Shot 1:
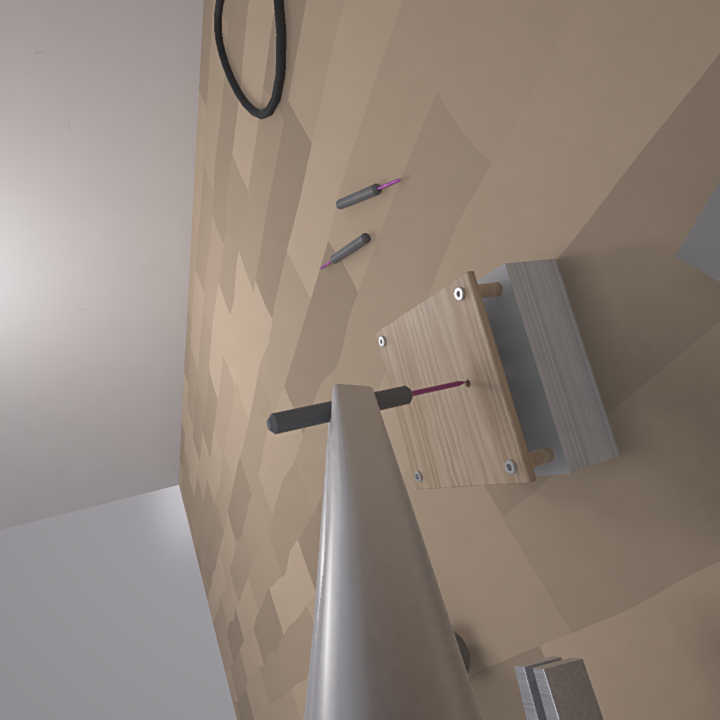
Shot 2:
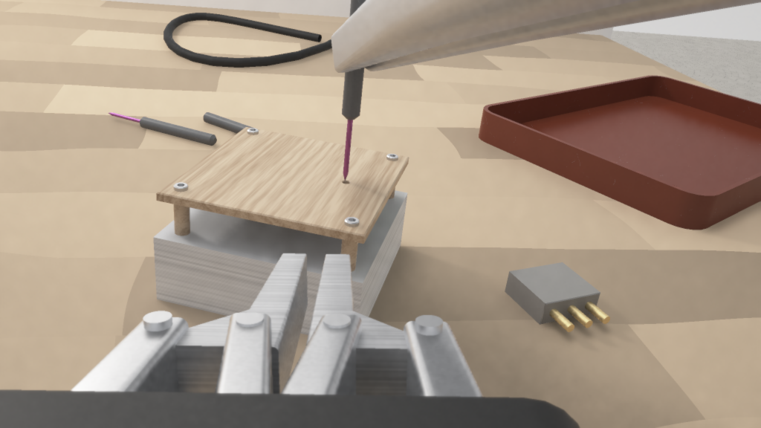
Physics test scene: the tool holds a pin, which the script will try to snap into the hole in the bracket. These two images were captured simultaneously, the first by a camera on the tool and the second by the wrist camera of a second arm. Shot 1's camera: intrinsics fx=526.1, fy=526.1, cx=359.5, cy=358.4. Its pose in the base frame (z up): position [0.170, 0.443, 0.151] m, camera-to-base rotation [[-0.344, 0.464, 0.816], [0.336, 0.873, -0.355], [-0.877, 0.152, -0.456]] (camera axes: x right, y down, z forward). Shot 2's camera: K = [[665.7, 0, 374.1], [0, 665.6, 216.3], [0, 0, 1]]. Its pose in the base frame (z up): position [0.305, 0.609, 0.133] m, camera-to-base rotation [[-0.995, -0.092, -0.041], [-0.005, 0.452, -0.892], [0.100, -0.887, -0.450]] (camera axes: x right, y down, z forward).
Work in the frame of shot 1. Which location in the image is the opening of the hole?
(467, 383)
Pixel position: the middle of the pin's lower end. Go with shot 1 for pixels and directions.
(465, 381)
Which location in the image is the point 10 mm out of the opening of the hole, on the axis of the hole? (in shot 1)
(443, 389)
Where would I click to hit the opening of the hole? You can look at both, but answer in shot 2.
(346, 182)
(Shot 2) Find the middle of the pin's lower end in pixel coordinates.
(344, 180)
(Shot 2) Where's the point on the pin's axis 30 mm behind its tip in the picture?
(352, 96)
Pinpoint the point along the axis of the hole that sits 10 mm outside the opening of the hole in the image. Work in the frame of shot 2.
(348, 155)
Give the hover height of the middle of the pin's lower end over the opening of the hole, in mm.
0.1 mm
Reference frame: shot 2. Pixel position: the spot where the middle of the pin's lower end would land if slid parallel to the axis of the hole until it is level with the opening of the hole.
(344, 180)
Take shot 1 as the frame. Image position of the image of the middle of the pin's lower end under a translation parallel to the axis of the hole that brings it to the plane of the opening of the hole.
(465, 381)
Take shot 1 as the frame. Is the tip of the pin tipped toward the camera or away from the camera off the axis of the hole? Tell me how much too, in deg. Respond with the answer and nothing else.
0°
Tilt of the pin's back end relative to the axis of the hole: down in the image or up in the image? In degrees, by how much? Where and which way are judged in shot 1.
0°
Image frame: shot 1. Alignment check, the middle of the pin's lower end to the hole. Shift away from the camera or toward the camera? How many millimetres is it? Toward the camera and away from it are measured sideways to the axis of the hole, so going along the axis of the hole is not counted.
toward, 0.7 mm
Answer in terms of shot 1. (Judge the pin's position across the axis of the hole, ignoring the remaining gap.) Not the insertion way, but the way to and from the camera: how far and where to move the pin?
0.7 mm closer to the camera
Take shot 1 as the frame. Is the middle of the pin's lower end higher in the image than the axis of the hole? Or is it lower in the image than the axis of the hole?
higher
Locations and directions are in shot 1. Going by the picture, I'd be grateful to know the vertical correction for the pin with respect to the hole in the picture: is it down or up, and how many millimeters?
Down, 0.7 mm
